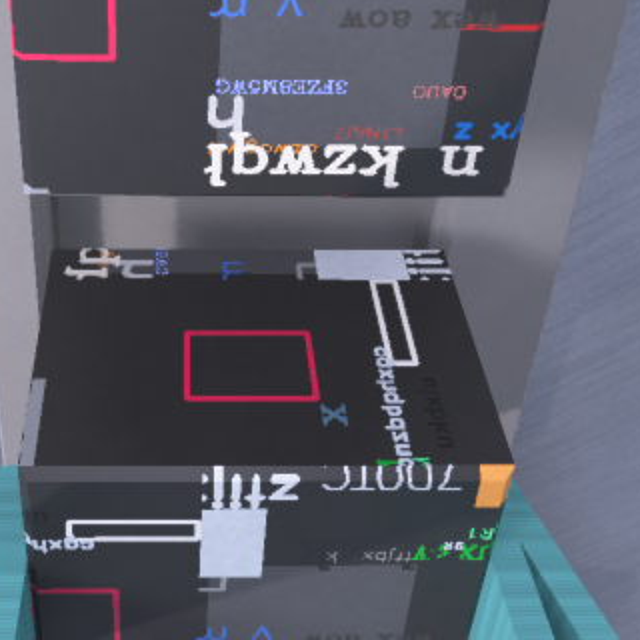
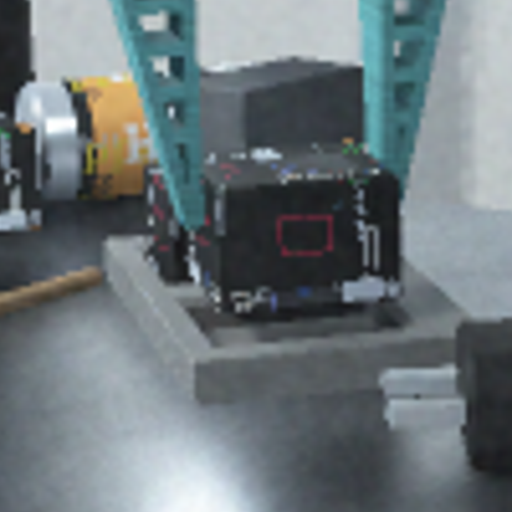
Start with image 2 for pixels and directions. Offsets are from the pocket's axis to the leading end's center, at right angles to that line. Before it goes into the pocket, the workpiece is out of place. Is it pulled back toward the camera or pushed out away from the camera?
Pushed out
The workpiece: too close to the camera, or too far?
Too far
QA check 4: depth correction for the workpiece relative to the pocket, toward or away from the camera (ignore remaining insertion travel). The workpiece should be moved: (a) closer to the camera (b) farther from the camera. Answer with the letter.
a
